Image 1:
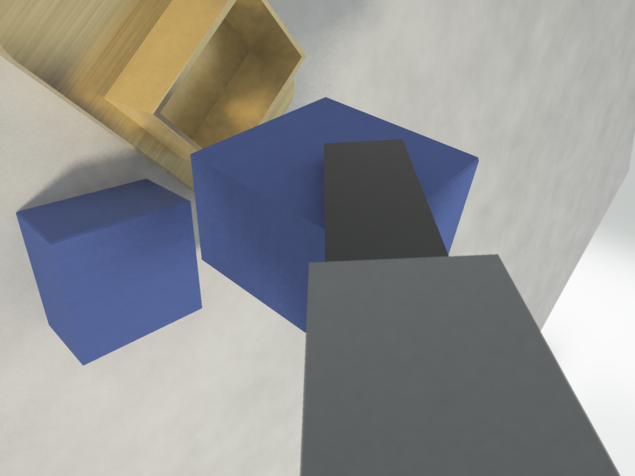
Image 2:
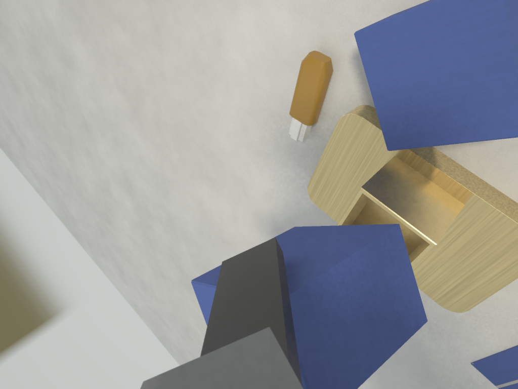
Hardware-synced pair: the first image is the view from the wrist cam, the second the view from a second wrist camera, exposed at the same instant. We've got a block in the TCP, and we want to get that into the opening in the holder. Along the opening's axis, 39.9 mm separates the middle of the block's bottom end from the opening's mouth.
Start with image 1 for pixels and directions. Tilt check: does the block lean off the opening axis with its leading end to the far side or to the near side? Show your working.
Leading end at (264, 174)
20 mm back along its center line: (312, 199)
If it were straight, that would be at (309, 191)
The difference has a component of 6.7 px to the far side
At about 2.22 px/mm, that's 6.7 / 2.22 = 3.0 mm
Its tail end leans asin(3.0 / 20) = 9° that way, so its leading end points to the near side
Answer: Near side
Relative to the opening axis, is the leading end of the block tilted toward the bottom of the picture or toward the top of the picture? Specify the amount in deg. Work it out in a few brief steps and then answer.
Leading end at (264, 174)
20 mm back along its center line: (312, 199)
If it were straight, that would be at (309, 191)
The difference has a component of 8.0 px toward the bottom of the picture
At about 3.37 px/mm, that's 8.0 / 3.37 = 2.4 mm
Its tail end leans asin(2.4 / 20) = 7° that way, so its leading end points toward the top of the picture
Answer: Up, 7°
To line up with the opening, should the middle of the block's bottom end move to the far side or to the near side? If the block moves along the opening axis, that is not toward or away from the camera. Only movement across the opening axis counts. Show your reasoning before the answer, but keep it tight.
Image 1: leading end at (264, 174), opening at (238, 82)
Image 2: leading end at (353, 266), opening at (369, 249)
Let g be the gap along the axis, d the offset away from image 1's camera, and s the offset downward in image 1
s ≈ 27.5 mm
In image 1 it looks 12.5 mm out along the axis: 0.62 g + 0.78 d - 0.09 s = 12.5
In image 2 it looks -0.3 mm across the axis (right is positive): -0.91 d - 0.41 s = -0.3
Solving: g = 39.3 mm, d = -12.1 mm
Answer: Far side
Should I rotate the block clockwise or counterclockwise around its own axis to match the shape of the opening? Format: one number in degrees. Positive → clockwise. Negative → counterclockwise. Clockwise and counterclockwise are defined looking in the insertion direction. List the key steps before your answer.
Across its leading end, its midline runs from (264, 218) to (264, 123)
Matched to the opening, that would run from (286, 196) to (238, 146)
So it's rolled about 38° clockwise
Answer: -38
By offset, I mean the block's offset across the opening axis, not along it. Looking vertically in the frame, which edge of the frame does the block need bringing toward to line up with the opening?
The top edge
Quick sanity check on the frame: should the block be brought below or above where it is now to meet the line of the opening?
Above
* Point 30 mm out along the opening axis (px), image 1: (292, 93)
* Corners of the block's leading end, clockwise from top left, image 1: (190, 154), (322, 98), (315, 187), (201, 255)
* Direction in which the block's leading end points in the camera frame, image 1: [-0.77, -0.44, 0.46]
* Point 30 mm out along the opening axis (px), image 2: (338, 285)
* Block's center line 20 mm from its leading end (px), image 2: (319, 289)
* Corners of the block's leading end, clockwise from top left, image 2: (297, 227), (399, 225), (426, 318), (319, 297)
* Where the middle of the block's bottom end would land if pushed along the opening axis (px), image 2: (397, 216)
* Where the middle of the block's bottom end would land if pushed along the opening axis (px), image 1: (194, 147)
